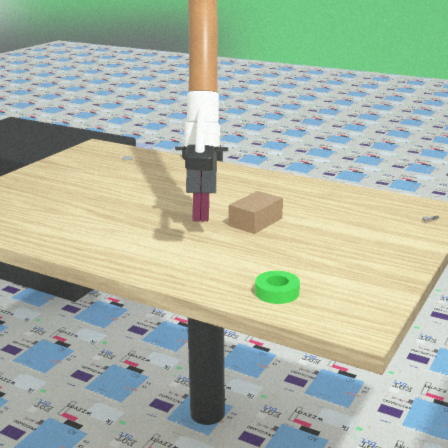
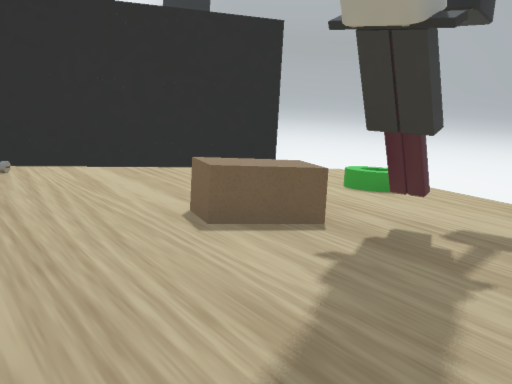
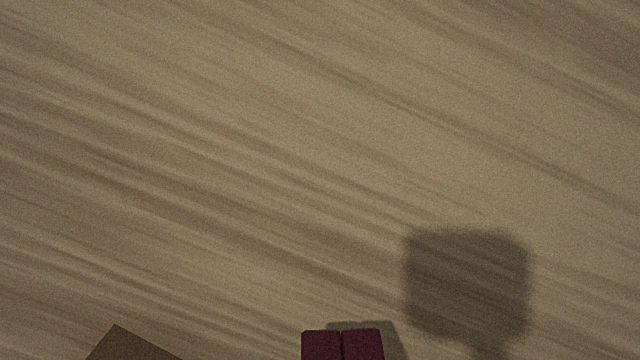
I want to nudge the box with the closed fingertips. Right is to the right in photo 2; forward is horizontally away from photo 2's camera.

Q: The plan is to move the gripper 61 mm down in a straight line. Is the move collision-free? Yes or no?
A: No
